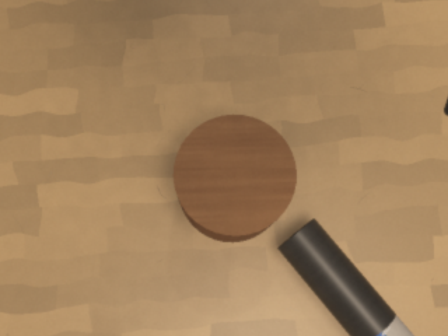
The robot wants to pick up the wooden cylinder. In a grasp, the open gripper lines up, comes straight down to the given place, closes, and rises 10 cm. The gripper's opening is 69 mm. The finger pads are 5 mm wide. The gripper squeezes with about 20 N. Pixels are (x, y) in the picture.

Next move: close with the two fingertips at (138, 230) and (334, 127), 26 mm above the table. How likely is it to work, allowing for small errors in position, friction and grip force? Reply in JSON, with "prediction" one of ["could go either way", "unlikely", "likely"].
{"prediction": "likely"}
